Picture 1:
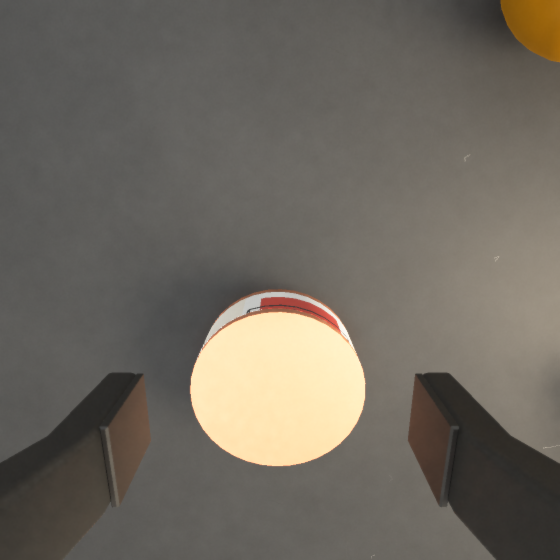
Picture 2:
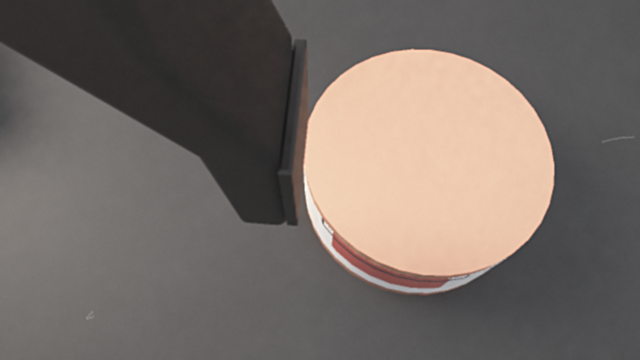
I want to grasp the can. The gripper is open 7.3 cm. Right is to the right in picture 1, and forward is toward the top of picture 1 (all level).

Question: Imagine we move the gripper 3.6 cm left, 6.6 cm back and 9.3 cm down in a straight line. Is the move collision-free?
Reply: No.
